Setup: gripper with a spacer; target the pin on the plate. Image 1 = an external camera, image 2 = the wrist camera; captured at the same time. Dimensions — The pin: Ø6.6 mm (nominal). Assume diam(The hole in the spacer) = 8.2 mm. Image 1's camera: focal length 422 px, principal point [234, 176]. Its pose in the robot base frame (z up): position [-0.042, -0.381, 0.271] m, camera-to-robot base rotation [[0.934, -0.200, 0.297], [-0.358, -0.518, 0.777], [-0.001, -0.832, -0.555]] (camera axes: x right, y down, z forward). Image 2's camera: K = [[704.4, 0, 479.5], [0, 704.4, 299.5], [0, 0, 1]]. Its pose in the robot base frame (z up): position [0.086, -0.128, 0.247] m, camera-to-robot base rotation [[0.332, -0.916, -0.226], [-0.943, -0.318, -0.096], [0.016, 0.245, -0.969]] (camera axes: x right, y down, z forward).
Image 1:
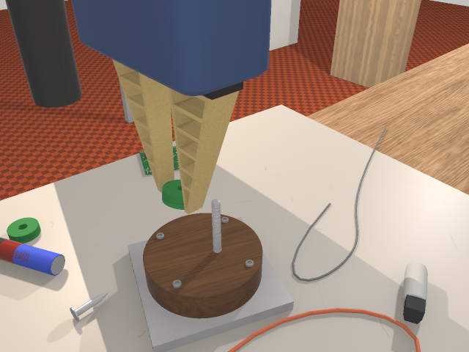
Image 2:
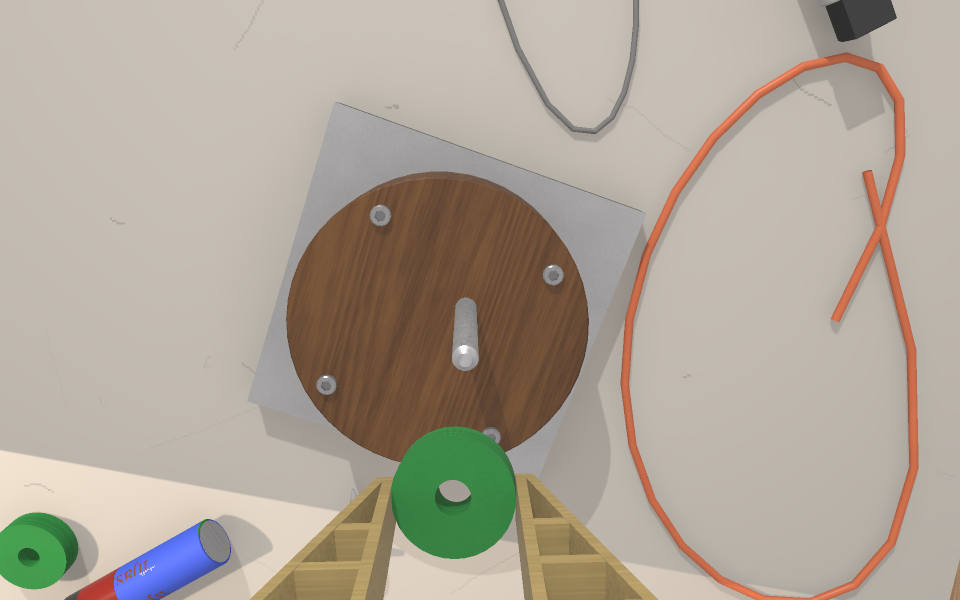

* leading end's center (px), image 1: [182, 199]
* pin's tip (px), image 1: [215, 200]
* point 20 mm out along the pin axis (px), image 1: [215, 177]
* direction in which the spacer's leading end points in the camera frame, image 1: [-0.10, 0.91, 0.41]
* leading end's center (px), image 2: [456, 484]
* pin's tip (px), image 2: [465, 360]
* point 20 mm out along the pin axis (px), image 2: [464, 390]
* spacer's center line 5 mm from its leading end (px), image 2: [454, 492]
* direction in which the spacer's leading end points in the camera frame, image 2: [0.04, -0.07, 1.00]
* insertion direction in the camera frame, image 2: [-0.02, -0.24, 0.97]
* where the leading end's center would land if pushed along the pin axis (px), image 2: [456, 461]
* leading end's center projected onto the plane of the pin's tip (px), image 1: [183, 213]
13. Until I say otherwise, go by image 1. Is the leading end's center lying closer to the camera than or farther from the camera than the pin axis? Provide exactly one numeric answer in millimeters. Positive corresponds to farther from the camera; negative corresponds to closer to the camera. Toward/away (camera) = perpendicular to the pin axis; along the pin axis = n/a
-13.3
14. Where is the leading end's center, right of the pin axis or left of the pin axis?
left
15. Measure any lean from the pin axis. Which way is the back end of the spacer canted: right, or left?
It's canted right.
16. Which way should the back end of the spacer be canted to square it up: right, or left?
It should be canted left.
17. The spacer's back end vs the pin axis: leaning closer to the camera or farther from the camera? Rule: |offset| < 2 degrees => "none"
farther
